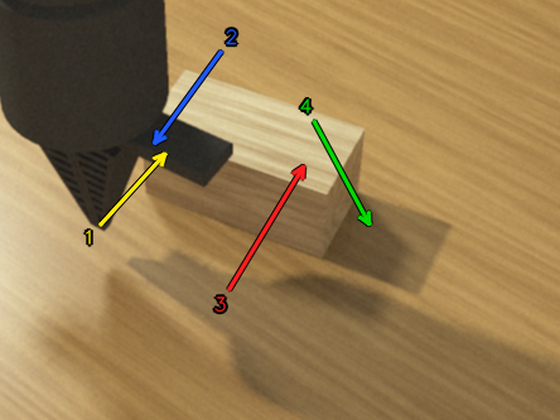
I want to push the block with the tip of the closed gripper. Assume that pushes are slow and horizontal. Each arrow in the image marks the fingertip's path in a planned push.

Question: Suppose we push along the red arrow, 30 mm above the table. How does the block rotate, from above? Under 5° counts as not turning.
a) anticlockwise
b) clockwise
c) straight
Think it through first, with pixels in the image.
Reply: The push goes from (229, 289) to (303, 166).
In the image, it goes mostly up.
The center of mass is at (252, 161). Projected to the push's height, it's at (252, 139).
The push's line passes right of the center of mass.
Pushing up, right of the center of mass, turns it counterclockwise.
Answer: a
